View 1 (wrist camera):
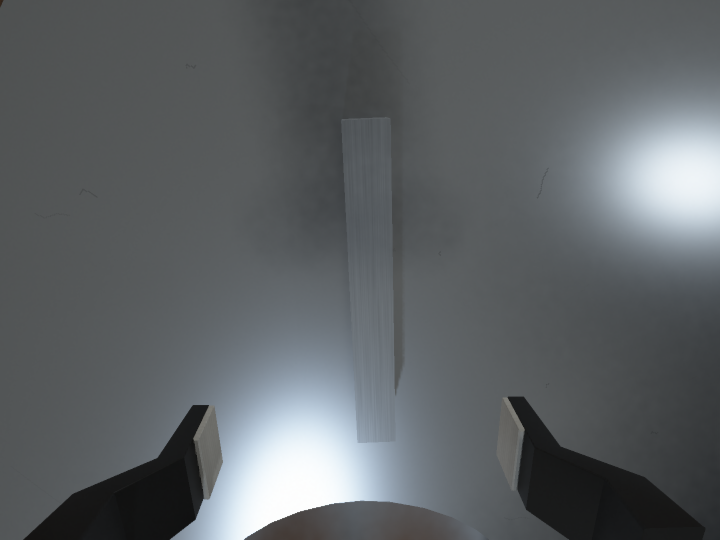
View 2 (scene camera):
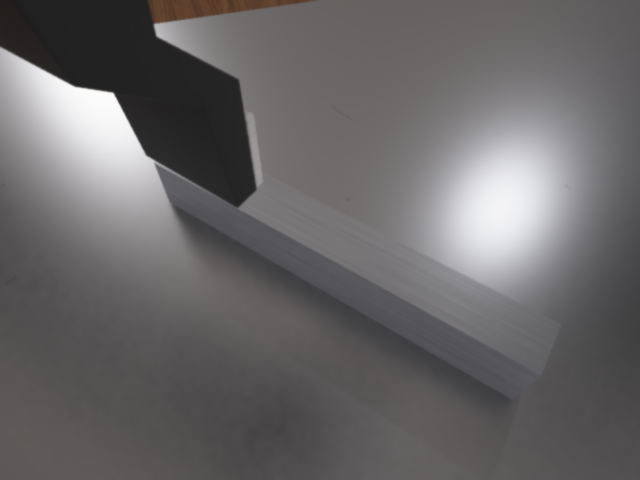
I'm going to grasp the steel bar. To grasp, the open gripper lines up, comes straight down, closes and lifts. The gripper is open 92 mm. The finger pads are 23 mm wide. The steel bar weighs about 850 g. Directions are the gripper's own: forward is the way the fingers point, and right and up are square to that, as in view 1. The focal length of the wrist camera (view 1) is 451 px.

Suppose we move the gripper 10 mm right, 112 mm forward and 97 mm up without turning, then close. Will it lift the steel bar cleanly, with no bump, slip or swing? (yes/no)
no

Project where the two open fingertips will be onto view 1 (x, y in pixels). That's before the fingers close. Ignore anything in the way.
(278, 115) and (466, 111)

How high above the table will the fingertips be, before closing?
6 mm

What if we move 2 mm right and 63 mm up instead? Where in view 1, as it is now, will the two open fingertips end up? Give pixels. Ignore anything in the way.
(196, 250) and (523, 242)

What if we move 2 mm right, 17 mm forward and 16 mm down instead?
(243, 438) and (488, 431)

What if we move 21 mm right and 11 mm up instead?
(281, 404) and (566, 396)

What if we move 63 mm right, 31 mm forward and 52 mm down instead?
(400, 478) and (611, 472)
